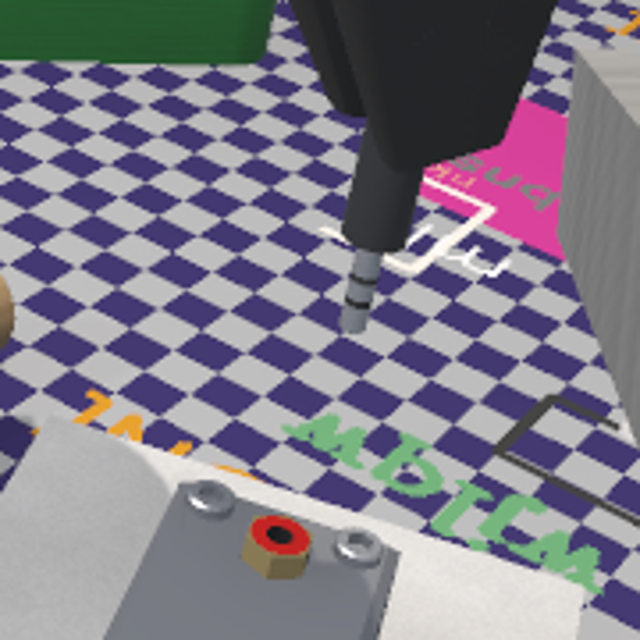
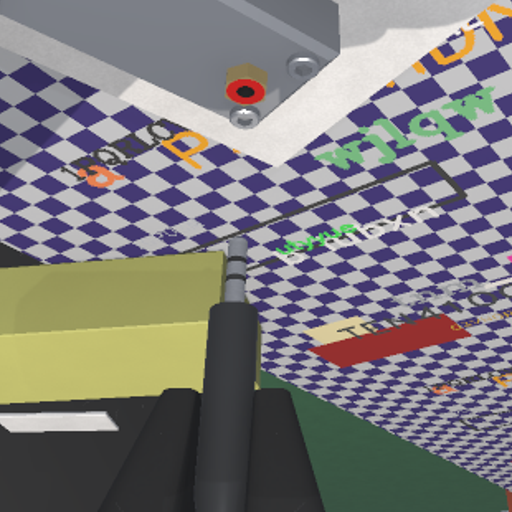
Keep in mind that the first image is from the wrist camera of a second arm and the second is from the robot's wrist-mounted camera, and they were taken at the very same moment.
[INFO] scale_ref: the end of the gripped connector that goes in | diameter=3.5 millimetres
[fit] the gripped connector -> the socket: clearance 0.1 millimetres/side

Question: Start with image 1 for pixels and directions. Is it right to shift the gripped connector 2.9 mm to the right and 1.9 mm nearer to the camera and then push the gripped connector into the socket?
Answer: Not yet. That move goes the wrong way. Shift the gripped connector 2.9 mm to the left and 1.9 mm nearer to the camera. Then push it straight in.
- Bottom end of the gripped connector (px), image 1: (351, 329)
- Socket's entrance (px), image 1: (280, 535)
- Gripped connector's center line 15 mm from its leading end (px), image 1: (375, 229)
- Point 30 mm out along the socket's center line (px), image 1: (323, 349)
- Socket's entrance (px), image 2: (245, 91)
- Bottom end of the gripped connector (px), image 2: (238, 239)
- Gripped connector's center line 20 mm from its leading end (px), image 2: (231, 345)
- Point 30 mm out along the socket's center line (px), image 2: (237, 216)
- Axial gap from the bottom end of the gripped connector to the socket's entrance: 32.7 mm
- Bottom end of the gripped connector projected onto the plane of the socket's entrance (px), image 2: (247, 102)
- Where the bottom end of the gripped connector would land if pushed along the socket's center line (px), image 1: (303, 532)
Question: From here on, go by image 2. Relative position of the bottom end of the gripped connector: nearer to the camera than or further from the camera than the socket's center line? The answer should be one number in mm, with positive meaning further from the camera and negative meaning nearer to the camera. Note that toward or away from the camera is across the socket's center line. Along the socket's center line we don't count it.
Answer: +3.4
